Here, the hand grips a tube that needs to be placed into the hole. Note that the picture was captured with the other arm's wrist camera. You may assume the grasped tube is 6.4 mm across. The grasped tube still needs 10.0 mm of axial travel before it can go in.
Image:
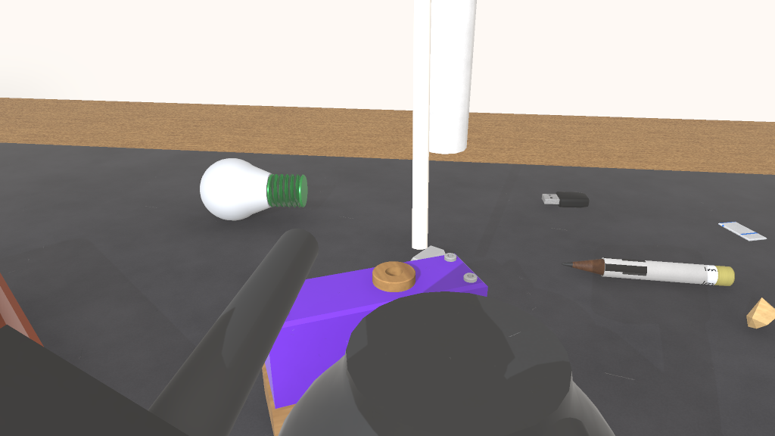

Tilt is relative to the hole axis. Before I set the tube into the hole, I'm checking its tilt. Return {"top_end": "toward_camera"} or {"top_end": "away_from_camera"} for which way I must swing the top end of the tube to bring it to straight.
{"top_end": "toward_camera"}
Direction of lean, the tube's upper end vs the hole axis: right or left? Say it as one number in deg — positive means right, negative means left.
-1
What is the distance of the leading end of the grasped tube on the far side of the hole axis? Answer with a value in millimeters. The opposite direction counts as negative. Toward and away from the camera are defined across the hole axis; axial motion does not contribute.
3
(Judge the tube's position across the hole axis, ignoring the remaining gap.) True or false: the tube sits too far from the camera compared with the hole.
True
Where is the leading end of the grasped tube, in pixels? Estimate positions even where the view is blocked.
[419, 247]
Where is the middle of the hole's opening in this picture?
[394, 271]
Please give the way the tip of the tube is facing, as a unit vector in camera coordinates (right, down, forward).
[0.00, 0.97, 0.23]
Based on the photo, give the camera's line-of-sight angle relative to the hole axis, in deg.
60°
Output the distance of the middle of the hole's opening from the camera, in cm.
21.9 cm
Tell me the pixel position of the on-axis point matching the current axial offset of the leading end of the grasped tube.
[394, 249]
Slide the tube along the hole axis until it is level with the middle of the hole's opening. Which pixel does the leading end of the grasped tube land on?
[419, 268]
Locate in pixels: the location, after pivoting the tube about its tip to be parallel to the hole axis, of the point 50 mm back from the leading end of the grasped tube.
[423, 127]
